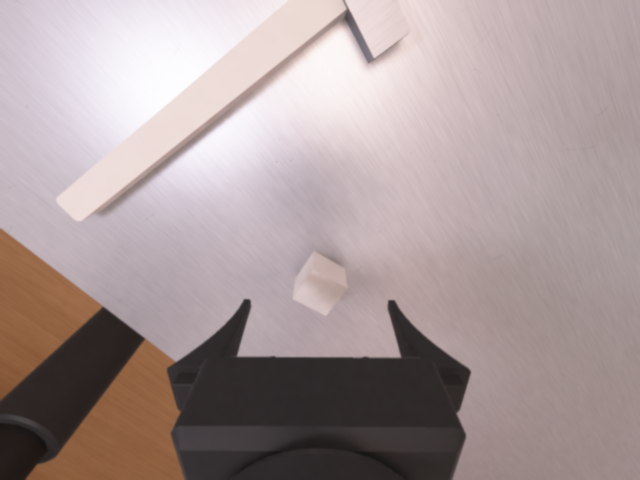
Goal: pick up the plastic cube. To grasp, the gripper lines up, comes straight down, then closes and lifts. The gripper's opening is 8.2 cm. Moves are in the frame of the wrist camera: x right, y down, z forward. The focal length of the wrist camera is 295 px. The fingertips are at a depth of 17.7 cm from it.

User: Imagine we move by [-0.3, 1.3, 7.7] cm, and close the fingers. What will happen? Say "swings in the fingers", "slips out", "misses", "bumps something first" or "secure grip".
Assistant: slips out

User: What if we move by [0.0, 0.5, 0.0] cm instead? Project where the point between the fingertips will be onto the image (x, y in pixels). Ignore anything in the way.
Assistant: [319, 311]

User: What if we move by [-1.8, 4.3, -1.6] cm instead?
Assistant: [285, 388]

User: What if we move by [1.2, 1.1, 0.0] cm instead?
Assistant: [339, 322]

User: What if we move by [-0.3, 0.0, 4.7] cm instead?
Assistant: [315, 290]

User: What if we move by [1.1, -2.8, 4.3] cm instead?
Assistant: [334, 253]

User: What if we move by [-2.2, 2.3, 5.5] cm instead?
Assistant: [291, 317]

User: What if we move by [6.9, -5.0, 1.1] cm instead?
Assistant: [428, 221]
